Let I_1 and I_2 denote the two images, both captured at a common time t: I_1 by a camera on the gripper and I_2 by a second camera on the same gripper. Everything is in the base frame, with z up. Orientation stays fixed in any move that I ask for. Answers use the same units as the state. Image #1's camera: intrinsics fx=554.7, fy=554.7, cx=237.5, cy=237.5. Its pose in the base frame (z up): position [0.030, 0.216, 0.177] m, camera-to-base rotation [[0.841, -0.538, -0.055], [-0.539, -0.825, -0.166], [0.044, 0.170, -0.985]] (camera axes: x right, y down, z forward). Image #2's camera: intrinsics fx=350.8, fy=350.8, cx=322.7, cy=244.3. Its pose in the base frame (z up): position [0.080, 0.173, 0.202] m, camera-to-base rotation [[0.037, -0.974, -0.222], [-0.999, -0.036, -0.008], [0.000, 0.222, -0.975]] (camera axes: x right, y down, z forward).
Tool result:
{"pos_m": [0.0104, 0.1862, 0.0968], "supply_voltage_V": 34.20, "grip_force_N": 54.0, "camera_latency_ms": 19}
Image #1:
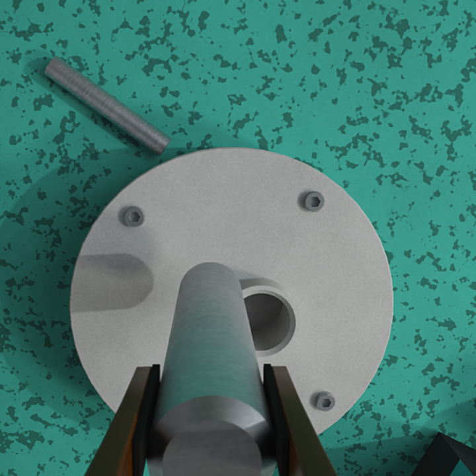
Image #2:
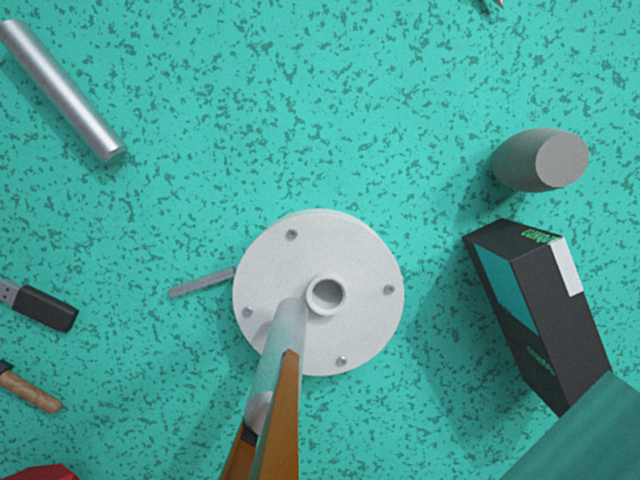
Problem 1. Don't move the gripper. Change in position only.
[0.0000, 0.0000, 0.0000]
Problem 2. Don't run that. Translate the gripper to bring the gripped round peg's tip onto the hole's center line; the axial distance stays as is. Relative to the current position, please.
[0.0051, -0.0172, 0.0000]
